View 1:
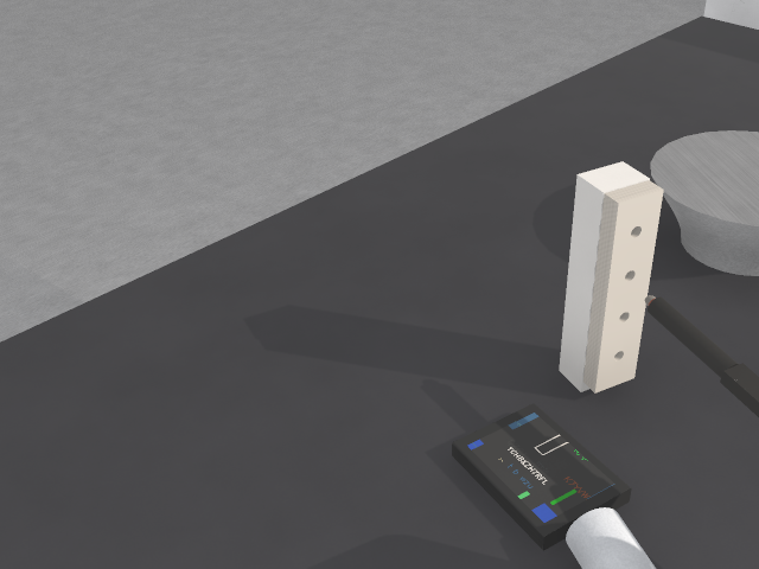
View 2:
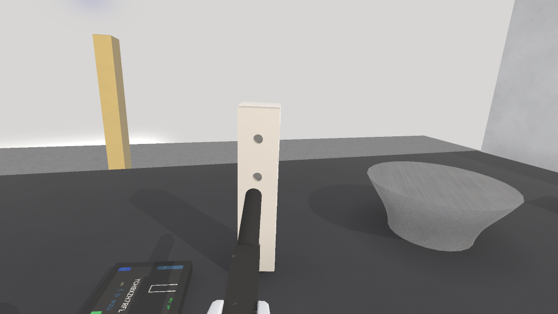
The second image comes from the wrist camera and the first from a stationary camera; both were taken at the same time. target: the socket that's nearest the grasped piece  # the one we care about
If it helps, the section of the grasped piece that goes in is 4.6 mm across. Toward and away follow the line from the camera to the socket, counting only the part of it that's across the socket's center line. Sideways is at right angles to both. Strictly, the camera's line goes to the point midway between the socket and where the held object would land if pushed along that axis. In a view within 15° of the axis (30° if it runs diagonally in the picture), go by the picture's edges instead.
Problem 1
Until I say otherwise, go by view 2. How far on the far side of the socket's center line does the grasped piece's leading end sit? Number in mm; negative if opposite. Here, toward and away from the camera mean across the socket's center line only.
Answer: 3
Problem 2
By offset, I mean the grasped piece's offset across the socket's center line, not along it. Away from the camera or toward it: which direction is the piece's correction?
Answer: Toward the camera.
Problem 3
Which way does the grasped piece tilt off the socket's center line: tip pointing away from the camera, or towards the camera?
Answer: towards
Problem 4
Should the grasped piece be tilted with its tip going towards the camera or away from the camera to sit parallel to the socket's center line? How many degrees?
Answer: 5 degrees away
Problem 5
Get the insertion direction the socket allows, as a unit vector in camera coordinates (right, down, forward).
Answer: [-0.01, -0.27, 0.96]
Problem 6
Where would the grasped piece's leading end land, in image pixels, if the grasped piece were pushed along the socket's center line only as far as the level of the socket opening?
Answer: [255, 182]
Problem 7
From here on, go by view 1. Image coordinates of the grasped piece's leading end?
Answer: [647, 298]
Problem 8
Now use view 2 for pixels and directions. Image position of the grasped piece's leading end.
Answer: [254, 191]
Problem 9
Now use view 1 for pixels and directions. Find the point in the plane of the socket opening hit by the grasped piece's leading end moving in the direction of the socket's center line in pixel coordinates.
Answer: [627, 282]
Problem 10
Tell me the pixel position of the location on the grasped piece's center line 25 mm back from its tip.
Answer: [689, 335]
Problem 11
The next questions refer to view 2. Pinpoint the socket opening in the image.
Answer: [257, 177]
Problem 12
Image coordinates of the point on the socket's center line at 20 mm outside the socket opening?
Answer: [254, 190]
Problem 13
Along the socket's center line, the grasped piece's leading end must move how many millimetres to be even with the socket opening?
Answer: 13 mm
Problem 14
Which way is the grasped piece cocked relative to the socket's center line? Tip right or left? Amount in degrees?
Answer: 2 degrees left
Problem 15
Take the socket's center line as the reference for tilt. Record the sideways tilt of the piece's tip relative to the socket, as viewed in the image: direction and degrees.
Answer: Left, 2°
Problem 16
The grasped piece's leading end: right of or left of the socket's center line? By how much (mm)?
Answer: 0 mm
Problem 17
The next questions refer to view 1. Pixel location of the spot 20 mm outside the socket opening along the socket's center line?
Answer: [661, 300]
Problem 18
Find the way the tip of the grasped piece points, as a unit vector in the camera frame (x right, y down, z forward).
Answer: [-0.45, -0.57, 0.69]
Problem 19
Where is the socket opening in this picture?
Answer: [630, 275]
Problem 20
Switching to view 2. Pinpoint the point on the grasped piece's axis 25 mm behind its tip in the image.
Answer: [251, 217]
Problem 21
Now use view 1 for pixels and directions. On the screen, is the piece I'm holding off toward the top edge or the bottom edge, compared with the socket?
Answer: bottom
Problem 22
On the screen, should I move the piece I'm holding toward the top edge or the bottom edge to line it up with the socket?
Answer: top
